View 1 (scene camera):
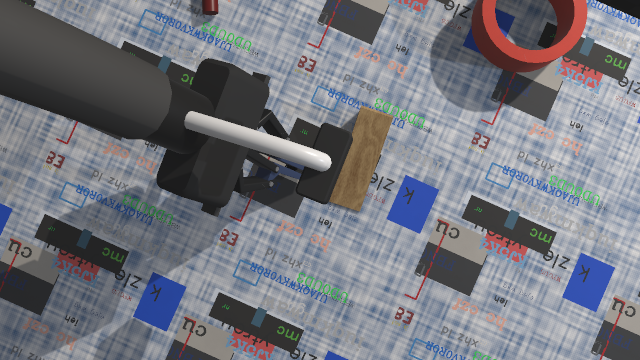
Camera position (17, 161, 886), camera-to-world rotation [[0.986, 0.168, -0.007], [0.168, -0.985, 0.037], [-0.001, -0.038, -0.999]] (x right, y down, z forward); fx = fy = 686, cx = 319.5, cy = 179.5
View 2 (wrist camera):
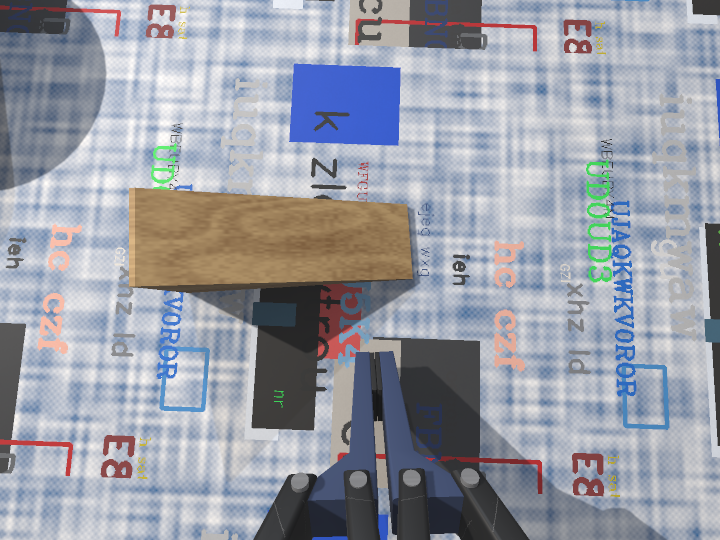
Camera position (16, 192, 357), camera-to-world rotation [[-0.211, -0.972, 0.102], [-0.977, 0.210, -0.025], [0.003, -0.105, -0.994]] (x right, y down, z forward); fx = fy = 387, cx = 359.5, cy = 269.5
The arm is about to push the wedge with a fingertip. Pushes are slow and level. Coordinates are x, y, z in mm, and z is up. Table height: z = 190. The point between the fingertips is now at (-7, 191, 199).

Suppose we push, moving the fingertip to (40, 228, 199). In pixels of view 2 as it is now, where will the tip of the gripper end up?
(260, 272)

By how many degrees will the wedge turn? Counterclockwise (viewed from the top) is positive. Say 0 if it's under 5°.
0

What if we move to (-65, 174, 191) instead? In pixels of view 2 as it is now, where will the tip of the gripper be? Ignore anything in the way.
(444, 496)
